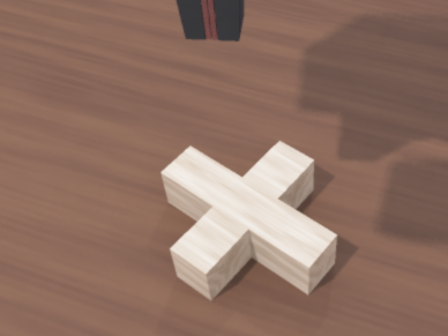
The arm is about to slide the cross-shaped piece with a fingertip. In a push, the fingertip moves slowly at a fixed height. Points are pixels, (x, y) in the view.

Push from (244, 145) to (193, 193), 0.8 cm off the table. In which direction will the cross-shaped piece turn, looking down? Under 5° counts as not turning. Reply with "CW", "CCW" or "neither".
CCW
